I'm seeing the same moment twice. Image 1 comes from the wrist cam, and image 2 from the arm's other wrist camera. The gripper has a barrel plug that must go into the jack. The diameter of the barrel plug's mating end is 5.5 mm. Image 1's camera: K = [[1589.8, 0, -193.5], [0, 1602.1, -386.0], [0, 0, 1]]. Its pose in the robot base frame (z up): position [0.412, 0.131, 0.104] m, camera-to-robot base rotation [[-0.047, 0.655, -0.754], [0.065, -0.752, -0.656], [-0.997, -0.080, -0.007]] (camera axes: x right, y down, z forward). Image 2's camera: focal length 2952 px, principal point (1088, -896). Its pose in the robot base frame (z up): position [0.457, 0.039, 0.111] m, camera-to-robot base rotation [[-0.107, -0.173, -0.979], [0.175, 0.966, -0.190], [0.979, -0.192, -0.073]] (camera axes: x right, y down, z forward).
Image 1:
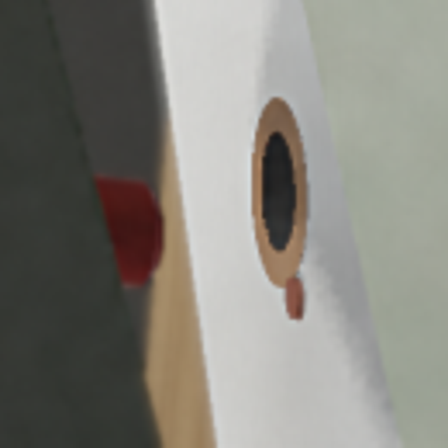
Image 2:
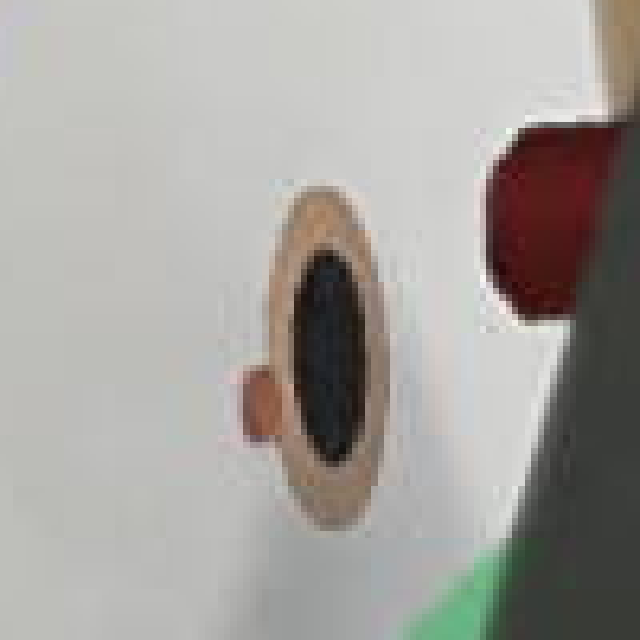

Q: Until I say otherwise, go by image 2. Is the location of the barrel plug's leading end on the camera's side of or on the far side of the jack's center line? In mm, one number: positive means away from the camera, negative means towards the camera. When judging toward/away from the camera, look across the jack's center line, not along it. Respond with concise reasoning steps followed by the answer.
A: Image 2: tip at (502, 225), jack at (329, 355)
Image 1: tip at (154, 235), jack at (278, 191)
Let g be the gap along the axis, d the offset away from image 2's camera, and s the offset downward in image 2
s ≈ -2.7 mm
In image 2 it looks 5.1 mm out along the axis: 0.93 g + 0.36 d + 0.01 s = 5.1
In image 1 it looks 2.7 mm across the axis (down is positive): -0.93 d - 0.37 s = 2.7
Solving: g = 6.2 mm, d = -1.8 mm
Answer: -1.8
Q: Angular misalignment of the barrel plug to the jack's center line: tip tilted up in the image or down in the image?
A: up
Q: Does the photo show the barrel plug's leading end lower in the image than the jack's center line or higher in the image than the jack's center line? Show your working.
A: Tip at (502, 225), jack at (329, 355)
Gap along the axis ≈ 6.2 mm
Pushed straight in, it lands at (299, 259)
Its miss has a component of 99.4 px up in the image
Scale that way ≈ 36.25 px/mm
Offset = 99.4 / 36.25 = 2.7 mm
Answer: higher
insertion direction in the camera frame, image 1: [1.00, 0.08, 0.01]
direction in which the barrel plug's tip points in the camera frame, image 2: [-0.99, 0.11, 0.09]
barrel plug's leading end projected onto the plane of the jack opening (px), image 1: (268, 244)
